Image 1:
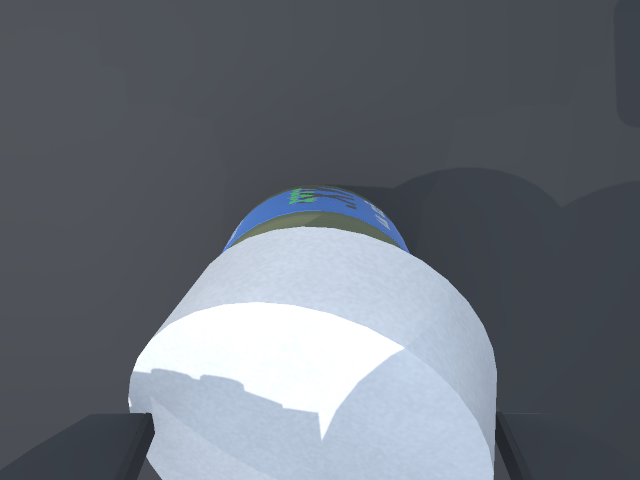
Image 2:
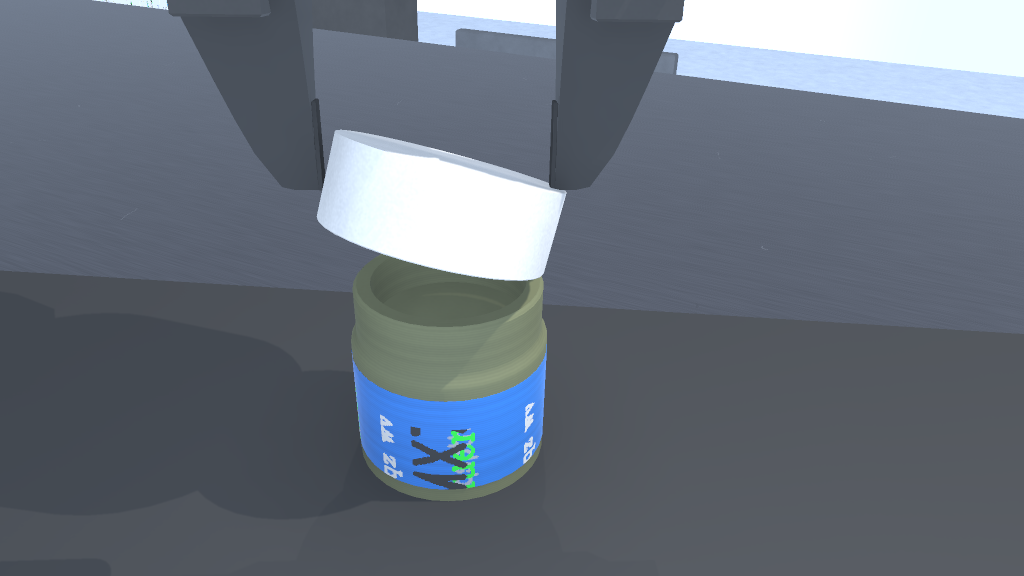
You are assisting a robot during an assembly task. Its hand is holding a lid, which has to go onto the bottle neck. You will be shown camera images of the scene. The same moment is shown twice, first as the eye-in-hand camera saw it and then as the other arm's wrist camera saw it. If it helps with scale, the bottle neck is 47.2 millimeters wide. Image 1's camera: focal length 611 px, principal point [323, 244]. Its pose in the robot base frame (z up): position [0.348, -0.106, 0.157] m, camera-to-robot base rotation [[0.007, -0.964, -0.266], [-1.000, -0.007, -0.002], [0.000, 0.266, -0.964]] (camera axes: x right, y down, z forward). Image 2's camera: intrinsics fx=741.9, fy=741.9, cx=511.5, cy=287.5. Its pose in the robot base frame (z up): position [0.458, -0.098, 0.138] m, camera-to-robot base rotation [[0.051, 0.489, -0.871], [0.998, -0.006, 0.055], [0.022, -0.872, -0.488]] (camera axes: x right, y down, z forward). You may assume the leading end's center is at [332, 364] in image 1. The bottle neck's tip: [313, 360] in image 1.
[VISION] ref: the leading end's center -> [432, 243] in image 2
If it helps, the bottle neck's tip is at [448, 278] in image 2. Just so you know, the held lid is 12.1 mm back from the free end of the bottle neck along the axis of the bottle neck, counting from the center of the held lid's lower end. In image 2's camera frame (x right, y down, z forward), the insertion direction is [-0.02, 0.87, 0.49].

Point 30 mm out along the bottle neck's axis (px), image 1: [310, 453]
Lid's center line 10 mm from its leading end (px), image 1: [317, 407]
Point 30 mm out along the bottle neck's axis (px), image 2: [446, 163]
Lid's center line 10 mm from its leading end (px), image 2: [443, 202]
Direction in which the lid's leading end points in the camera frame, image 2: [-0.26, 0.94, 0.21]
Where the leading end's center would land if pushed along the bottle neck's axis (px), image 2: [434, 288]
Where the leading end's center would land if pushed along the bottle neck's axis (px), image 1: [331, 335]

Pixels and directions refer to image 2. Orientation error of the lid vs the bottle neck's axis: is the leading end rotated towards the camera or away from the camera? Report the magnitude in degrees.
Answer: Towards, 15°

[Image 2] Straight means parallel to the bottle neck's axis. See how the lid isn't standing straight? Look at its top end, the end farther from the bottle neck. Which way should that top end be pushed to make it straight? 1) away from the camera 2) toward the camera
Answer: 2

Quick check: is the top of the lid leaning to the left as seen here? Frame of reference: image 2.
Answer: No.

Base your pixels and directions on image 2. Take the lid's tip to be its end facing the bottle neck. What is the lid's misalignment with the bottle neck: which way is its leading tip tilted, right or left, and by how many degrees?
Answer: Left, 15 degrees

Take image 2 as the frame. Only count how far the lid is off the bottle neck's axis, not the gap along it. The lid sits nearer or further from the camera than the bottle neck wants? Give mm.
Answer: Nearer, 5 mm.

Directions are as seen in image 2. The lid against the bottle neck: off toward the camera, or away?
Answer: toward the camera

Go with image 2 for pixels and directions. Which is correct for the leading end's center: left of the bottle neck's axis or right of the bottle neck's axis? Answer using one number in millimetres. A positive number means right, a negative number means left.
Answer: -4

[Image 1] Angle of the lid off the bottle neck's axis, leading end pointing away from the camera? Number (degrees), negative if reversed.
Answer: -16

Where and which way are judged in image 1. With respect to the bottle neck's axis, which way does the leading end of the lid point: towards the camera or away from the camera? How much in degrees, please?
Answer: Towards, 16°

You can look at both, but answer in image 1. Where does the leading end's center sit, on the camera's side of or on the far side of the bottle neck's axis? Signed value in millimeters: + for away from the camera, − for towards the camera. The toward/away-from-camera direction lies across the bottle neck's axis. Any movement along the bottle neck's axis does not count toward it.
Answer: -5
